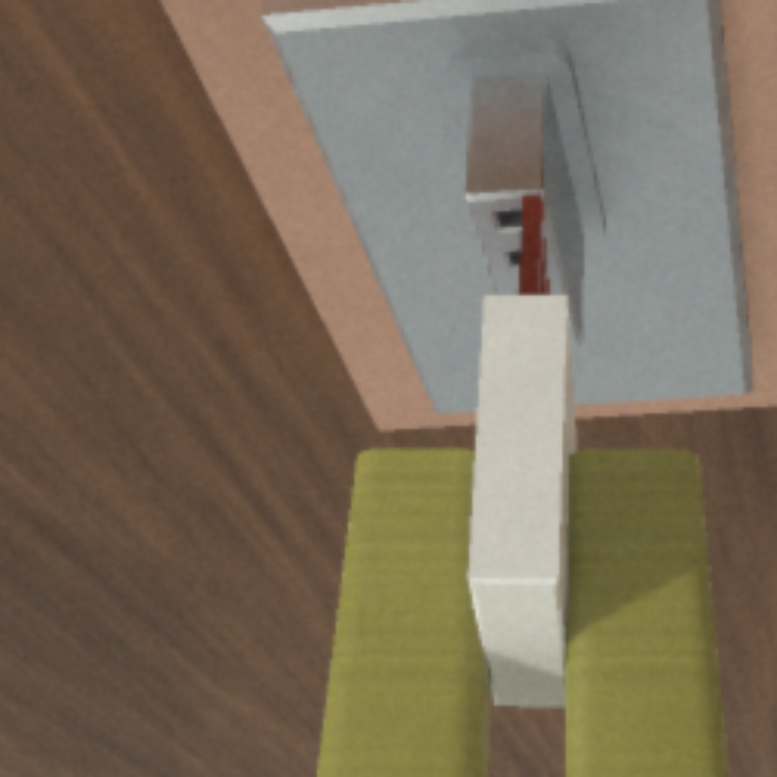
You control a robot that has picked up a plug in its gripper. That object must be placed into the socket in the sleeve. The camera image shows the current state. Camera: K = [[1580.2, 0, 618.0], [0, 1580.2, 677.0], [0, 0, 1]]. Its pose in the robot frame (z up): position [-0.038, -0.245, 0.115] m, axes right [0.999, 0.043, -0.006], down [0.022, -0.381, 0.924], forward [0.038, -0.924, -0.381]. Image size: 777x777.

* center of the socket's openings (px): [527, 279]
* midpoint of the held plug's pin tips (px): [539, 264]
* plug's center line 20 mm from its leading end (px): [530, 471]
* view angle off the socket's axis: 53.5°
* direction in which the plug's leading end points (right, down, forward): [0.01, -0.91, 0.41]
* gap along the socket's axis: 1.5 mm
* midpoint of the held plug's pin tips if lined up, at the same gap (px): [526, 293]
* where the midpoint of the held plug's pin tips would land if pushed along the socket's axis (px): [539, 249]
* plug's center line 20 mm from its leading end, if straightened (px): [532, 476]
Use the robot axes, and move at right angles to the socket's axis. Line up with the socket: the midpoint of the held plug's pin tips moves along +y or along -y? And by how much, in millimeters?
4.1 mm -y
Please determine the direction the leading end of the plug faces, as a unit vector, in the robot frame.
[0.01, -0.04, -1.00]
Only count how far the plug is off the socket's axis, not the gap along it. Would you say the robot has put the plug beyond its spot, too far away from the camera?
No
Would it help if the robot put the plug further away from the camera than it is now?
Yes
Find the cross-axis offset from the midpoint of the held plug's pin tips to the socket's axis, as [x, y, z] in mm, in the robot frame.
[-1.0, -4.1, 0.0]
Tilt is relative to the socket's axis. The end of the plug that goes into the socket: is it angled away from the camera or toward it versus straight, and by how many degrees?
Away from the camera, 2.1°
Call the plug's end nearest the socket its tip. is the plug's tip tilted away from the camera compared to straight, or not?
yes
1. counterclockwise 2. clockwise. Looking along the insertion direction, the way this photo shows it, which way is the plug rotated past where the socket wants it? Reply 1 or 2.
2
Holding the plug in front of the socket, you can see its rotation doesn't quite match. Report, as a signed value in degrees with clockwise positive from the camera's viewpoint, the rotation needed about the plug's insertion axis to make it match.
-6.5 degrees
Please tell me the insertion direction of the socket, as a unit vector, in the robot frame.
[0.00, 0.00, -1.00]
